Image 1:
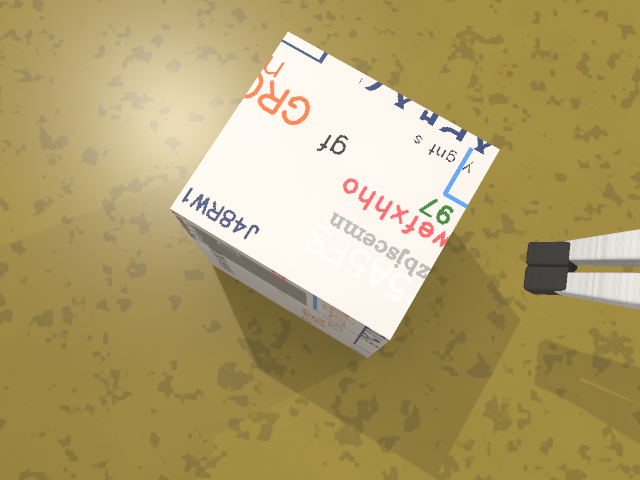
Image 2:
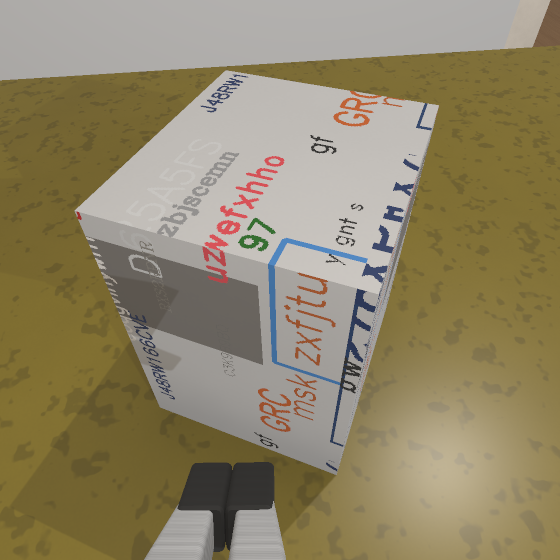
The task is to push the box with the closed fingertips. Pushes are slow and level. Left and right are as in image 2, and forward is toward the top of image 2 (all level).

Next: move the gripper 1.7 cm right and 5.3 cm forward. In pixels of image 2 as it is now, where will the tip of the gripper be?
(306, 285)

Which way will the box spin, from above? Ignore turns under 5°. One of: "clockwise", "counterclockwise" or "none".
counterclockwise

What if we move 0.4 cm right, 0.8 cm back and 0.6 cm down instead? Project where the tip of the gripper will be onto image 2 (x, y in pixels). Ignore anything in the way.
(253, 531)
